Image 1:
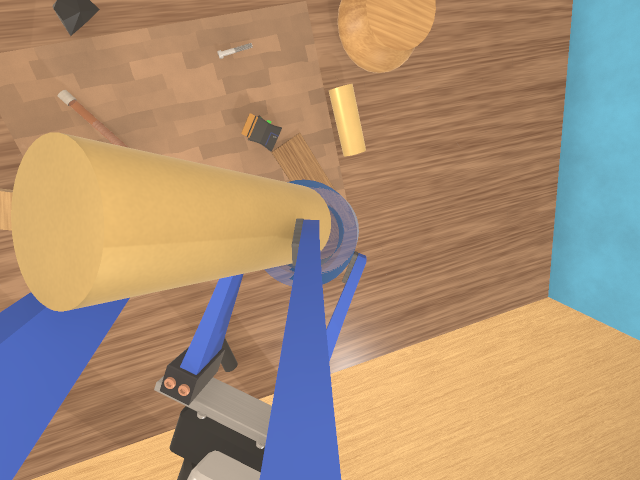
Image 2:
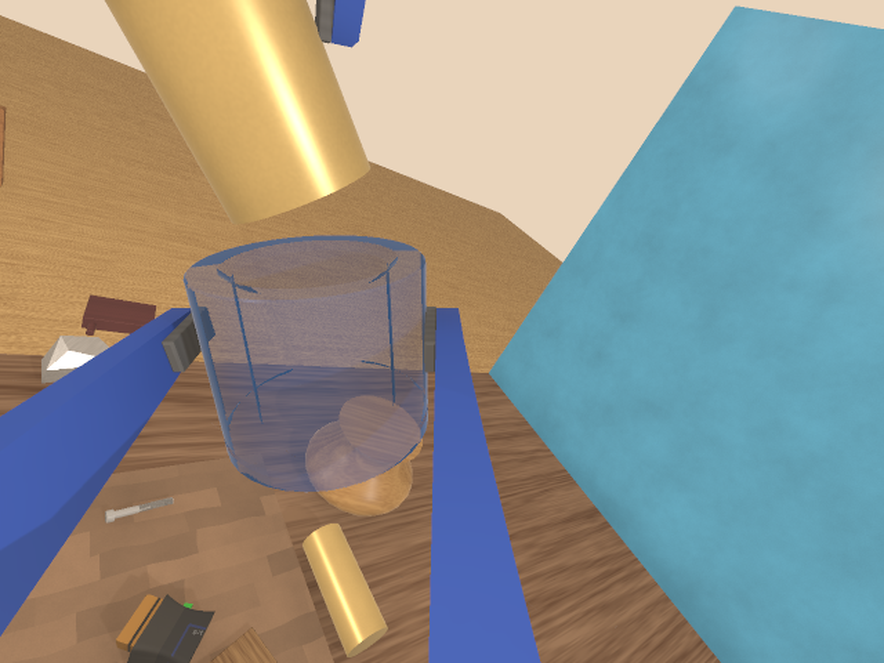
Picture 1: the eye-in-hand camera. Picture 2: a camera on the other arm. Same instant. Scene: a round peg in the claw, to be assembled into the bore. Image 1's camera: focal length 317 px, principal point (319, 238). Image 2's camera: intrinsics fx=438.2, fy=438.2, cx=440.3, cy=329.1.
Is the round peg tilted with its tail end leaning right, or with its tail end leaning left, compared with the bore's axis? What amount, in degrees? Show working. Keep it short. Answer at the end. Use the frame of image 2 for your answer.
Leading end at (302, 193)
20 mm back along its center line: (251, 84)
If it were straight, that would be at (287, 79)
The difference has a component of 37.5 px left
At about 5.87 px/mm, that's 37.5 / 5.87 = 6.4 mm
Its tail end leans asin(6.4 / 20) = 19° that way, so its leading end points right
Final answer: Left, 19°
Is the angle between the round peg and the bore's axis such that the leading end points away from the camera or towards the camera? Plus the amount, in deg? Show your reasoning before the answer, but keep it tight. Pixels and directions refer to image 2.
If it were straight, the round peg would be seen about 83° from end-on
It's seen about 83° from end-on
Its tail end leans 83 - 83 = 0°
Final answer: 0°
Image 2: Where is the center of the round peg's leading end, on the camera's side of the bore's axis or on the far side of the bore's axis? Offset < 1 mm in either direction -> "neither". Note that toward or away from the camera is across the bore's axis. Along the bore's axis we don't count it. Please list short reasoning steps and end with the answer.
Leading end at (302, 193), bore at (311, 260)
Gap along the axis ≈ 12.6 mm
Pushed straight in, it lands at (310, 254)
Its miss has a component of 6.0 px away from the camera
Scale that way ≈ 1.24 px/mm
Offset = 6.0 / 1.24 = 4.8 mm
Final answer: Far side
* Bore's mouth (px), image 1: (302, 234)
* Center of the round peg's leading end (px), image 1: (296, 223)
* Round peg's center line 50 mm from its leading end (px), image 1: (192, 223)
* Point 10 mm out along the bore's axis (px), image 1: (297, 235)
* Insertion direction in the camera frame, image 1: [0.14, -0.07, 0.99]
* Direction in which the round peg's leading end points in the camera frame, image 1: [0.45, -0.04, 0.89]
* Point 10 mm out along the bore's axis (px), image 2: (305, 209)
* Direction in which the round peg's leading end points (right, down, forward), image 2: [0.30, 0.82, 0.49]
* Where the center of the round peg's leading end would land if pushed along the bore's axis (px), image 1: (302, 223)
